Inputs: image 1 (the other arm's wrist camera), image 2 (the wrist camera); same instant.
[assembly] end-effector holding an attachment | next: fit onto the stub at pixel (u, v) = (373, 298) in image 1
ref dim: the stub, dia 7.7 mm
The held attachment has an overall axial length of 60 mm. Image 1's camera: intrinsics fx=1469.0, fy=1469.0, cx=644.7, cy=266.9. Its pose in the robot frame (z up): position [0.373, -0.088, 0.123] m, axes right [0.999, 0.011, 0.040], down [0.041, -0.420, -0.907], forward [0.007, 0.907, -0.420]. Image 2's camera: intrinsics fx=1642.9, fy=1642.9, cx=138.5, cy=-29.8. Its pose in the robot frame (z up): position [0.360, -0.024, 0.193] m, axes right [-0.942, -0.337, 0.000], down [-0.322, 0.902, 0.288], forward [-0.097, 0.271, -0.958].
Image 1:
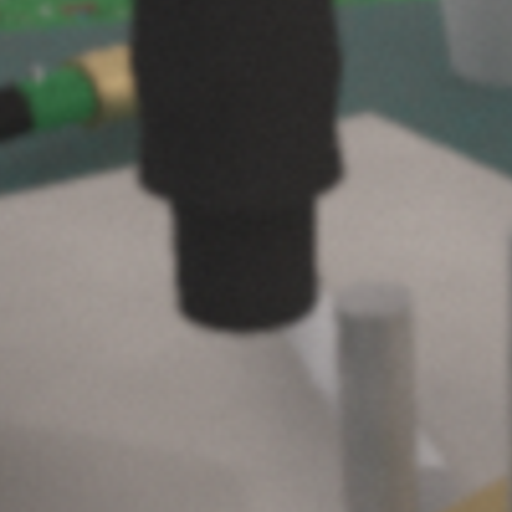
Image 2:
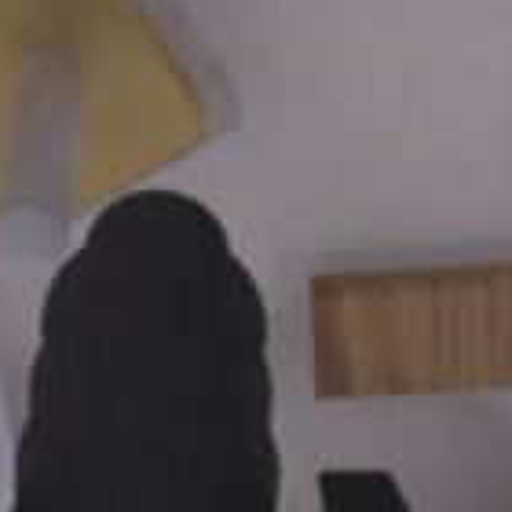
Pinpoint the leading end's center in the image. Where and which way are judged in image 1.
[248, 303]
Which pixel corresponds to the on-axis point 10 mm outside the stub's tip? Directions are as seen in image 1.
[369, 203]
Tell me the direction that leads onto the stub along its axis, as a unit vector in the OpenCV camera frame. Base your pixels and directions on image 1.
[-0.04, 0.91, 0.42]
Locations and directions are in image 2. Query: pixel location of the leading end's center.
[156, 255]
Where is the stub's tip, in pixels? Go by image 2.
[25, 248]
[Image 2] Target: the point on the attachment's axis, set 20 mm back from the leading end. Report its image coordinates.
[151, 370]
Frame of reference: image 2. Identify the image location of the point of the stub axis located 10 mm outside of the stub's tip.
[17, 302]
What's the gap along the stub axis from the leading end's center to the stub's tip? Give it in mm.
0.7 mm
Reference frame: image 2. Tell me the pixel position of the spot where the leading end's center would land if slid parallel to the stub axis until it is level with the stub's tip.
[156, 252]
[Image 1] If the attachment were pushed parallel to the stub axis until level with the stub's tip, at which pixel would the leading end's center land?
[249, 309]
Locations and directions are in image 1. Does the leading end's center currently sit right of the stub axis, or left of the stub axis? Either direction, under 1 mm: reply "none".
Left
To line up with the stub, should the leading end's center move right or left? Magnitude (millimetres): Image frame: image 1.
11.7 mm right
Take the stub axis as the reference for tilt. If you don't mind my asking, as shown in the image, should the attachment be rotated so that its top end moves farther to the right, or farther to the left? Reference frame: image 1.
Its top end should move 1.8° farther to the left.
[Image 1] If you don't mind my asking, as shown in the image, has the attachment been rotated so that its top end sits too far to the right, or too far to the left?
Its top end sits 1.8° too far to the right.
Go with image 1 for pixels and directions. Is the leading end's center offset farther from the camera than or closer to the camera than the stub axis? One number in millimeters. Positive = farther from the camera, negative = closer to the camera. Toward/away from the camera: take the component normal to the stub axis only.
-0.8
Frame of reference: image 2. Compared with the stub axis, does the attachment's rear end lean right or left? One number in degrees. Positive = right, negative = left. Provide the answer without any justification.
-1.8
